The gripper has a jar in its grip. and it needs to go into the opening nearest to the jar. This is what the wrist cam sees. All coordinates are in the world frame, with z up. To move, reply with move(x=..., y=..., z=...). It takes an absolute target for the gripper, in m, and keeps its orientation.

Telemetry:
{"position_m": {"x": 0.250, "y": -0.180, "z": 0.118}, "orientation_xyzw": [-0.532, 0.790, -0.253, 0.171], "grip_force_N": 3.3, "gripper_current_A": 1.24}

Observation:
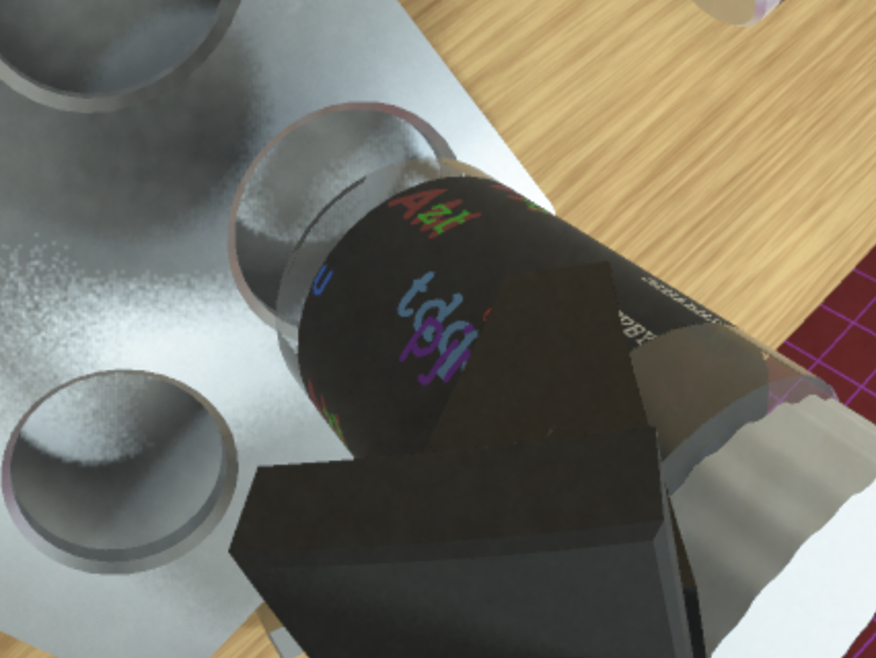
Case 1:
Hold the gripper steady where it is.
move(x=0.250, y=-0.180, z=0.118)
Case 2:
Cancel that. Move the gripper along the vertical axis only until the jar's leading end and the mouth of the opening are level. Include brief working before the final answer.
Now at {"x": 0.250, "y": -0.180, "z": 0.118}
Move by {"x": 0.000, "y": 0.000, "z": -0.034}
x: 0.250 + 0.000 = 0.250
y: -0.180 + 0.000 = -0.180
z: 0.118 - 0.034 = 0.084
Final answer: move(x=0.250, y=-0.180, z=0.084)
